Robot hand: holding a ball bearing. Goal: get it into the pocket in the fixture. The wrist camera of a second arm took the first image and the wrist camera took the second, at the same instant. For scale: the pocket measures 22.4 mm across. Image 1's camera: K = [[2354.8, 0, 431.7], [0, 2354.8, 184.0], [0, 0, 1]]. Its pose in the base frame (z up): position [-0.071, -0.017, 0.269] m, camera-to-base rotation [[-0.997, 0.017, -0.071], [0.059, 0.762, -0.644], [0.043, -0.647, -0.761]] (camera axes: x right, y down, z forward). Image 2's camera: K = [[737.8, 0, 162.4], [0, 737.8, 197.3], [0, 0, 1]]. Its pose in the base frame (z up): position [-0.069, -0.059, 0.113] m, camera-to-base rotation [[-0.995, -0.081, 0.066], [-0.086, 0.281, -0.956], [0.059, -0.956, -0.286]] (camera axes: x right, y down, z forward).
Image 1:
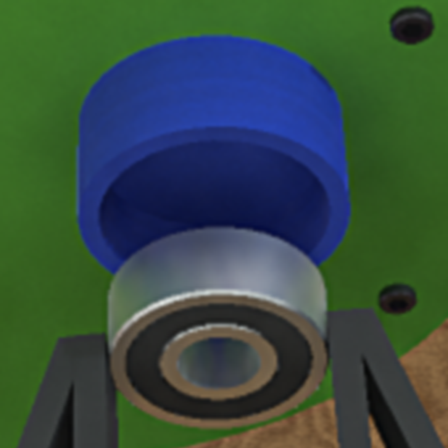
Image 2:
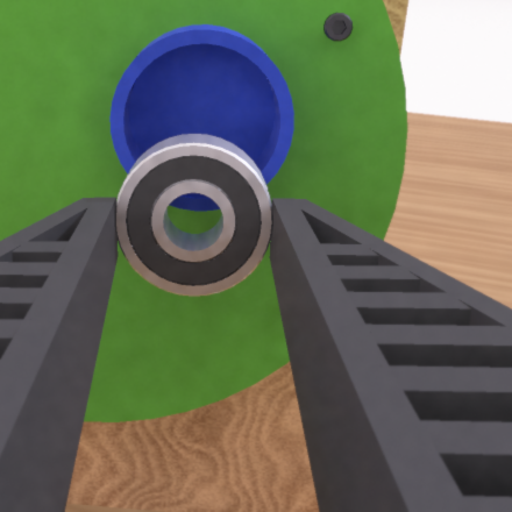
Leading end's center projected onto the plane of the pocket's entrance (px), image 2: (194, 205)
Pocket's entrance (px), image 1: (215, 216)
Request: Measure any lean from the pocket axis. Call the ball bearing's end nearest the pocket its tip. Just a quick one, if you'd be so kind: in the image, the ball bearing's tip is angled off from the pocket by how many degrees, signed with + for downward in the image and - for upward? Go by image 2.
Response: +3°
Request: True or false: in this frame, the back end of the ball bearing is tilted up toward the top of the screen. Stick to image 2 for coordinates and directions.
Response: True
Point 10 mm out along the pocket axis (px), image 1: (218, 298)
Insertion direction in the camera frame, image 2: [0.05, -0.28, 0.96]
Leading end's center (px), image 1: (217, 299)
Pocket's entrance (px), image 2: (201, 123)
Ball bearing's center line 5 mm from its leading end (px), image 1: (218, 338)
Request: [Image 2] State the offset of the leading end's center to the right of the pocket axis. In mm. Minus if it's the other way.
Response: -0.8
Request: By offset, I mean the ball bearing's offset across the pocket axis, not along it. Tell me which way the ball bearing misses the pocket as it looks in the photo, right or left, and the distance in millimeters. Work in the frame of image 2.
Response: Left, 0.8 millimeters
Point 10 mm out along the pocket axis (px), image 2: (201, 137)
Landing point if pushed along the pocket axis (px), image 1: (217, 294)
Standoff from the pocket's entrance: 0.6 mm
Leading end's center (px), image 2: (194, 206)
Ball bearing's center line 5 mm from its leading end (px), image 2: (193, 215)
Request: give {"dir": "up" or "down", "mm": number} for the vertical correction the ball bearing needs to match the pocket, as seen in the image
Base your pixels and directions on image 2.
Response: {"dir": "up", "mm": 12.3}
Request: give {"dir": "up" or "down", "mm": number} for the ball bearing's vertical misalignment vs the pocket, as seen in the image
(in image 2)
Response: {"dir": "down", "mm": 12.3}
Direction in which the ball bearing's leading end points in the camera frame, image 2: [0.06, -0.24, 0.97]
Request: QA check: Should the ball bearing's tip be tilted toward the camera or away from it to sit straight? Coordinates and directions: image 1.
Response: The tip should be tilted 2° toward the camera.
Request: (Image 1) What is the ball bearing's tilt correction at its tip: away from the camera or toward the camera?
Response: The tip needs 2° toward the camera.
